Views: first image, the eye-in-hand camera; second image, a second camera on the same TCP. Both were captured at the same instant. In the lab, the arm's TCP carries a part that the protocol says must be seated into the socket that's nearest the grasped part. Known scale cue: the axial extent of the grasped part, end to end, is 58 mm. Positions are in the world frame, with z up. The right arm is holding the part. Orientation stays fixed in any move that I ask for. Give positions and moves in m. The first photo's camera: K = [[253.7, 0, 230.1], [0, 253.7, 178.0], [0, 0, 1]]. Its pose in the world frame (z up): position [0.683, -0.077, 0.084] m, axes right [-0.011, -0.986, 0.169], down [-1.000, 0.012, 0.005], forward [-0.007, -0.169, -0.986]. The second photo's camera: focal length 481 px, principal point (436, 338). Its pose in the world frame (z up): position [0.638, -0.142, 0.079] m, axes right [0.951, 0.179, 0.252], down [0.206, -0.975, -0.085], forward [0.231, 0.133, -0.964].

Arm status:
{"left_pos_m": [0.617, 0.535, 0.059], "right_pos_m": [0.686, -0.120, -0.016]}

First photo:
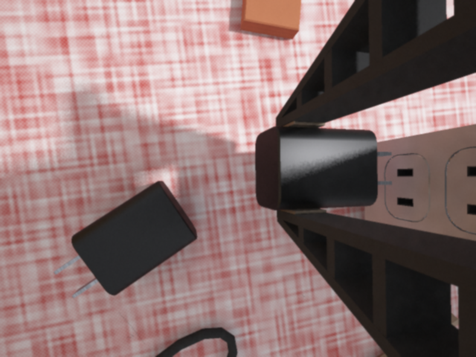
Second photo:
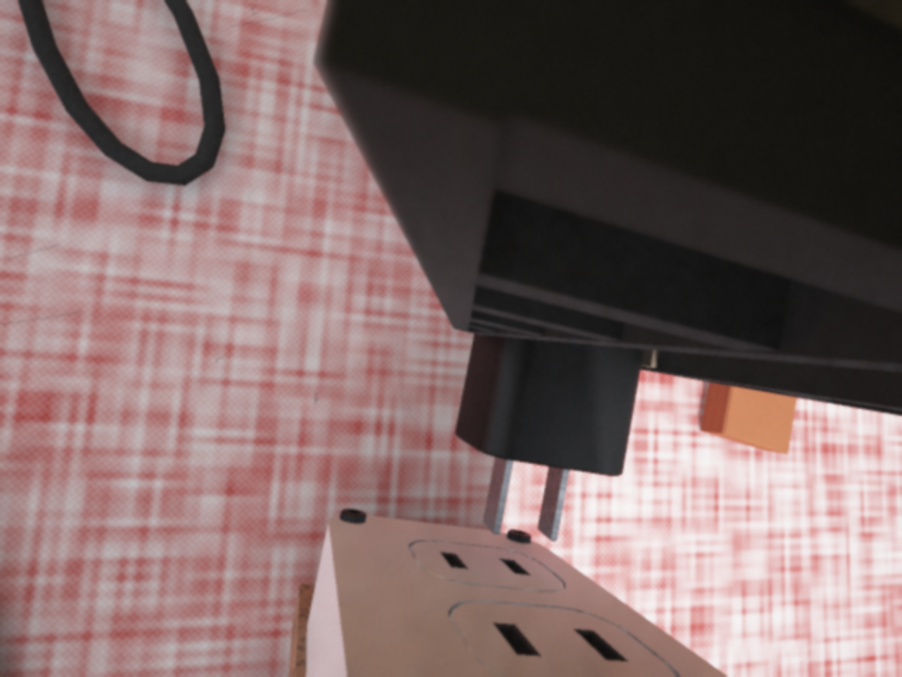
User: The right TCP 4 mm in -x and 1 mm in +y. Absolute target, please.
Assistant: [0.682, -0.119, -0.016]
